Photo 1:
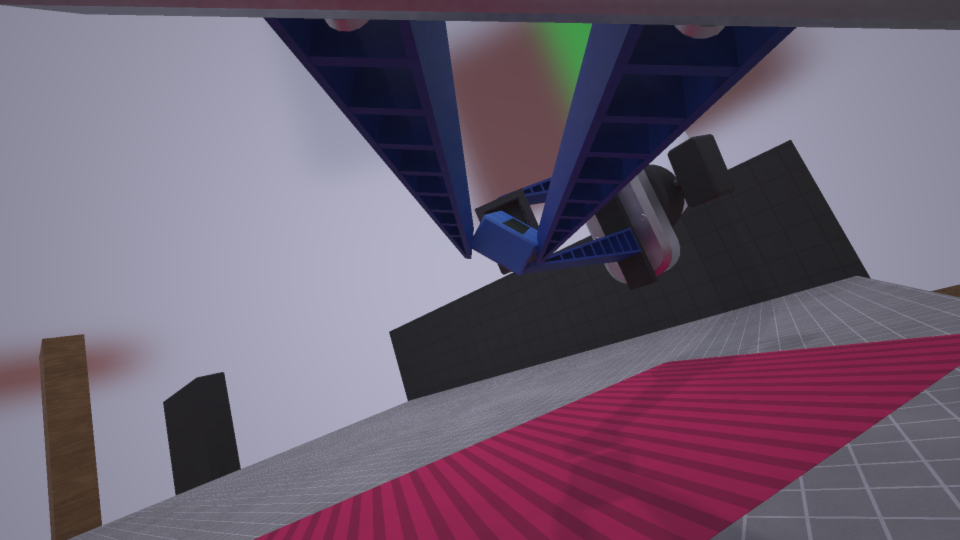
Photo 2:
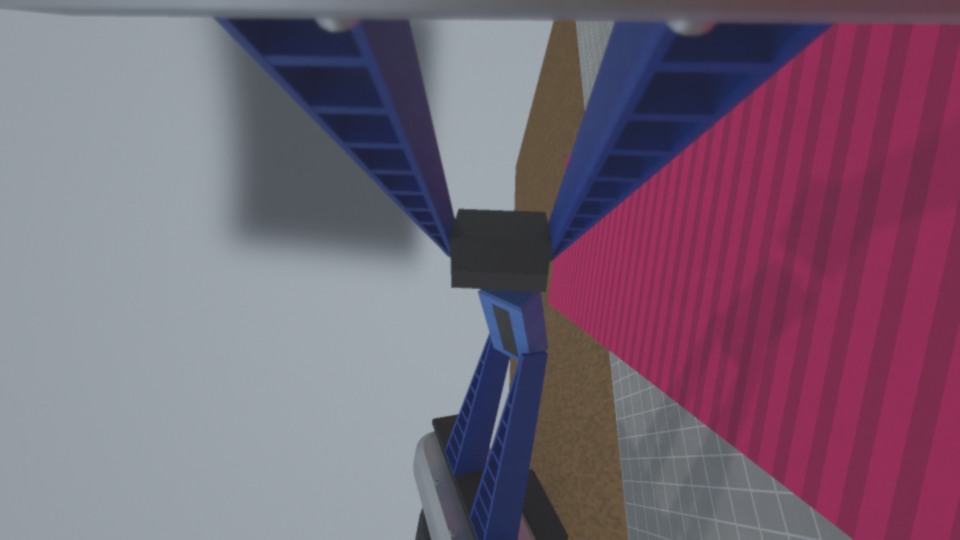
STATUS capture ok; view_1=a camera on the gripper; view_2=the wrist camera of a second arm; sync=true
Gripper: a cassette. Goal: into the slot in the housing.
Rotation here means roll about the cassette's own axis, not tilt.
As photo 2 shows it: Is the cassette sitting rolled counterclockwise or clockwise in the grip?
Counterclockwise
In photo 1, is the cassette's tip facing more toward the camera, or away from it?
Away
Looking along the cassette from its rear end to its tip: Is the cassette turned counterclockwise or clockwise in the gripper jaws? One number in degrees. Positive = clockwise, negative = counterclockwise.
25.2
